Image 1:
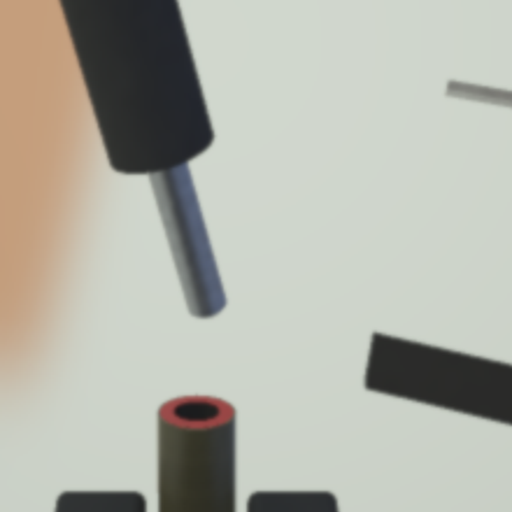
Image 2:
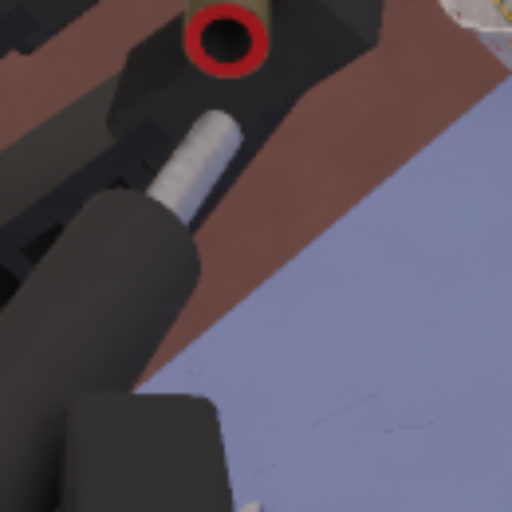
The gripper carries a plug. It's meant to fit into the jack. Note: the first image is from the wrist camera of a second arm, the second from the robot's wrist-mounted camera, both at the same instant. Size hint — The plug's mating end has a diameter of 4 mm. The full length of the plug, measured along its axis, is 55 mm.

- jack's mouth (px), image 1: [196, 411]
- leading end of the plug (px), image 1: [209, 310]
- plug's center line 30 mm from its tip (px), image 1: [127, 30]
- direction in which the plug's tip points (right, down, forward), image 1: [0.25, 0.93, 0.29]
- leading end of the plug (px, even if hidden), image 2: [222, 128]
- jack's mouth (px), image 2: [226, 40]
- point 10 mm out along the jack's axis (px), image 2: [224, 101]
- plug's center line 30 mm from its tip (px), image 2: [70, 345]
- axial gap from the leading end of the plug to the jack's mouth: 11 mm
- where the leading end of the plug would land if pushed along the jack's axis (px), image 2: [224, 59]
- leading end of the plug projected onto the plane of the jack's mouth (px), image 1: [209, 418]
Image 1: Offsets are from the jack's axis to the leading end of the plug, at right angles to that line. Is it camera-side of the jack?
Yes.
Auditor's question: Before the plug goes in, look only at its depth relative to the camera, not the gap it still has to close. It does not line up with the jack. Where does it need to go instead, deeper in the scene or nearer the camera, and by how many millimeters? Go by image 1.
Deeper in the scene, 2 mm
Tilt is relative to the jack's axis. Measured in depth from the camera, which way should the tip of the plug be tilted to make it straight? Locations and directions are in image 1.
Toward the camera
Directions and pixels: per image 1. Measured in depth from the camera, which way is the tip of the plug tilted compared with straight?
Away from the camera
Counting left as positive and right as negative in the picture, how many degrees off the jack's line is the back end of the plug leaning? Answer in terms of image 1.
14°
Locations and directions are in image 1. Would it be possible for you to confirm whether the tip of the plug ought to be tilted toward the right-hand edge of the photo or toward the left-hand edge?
It ought to be tilted toward the left-hand edge.
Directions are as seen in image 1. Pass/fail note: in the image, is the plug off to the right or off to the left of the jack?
Off to the right
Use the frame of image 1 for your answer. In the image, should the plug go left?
Yes
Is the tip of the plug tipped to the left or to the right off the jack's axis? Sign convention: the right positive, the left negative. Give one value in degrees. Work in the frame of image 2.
+20
